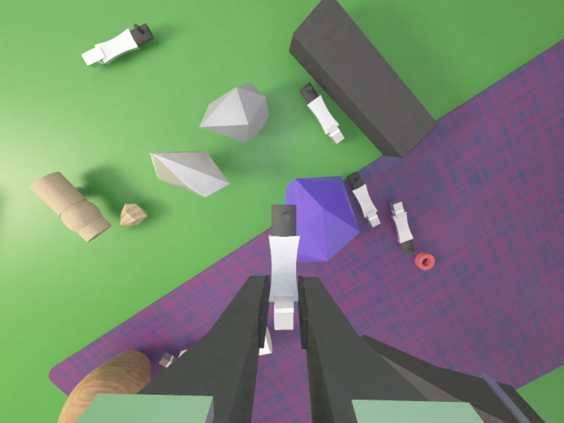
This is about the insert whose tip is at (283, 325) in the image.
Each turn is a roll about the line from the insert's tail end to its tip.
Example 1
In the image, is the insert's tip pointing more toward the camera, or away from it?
away
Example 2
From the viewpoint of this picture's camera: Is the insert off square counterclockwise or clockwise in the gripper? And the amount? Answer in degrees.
4.1° counterclockwise
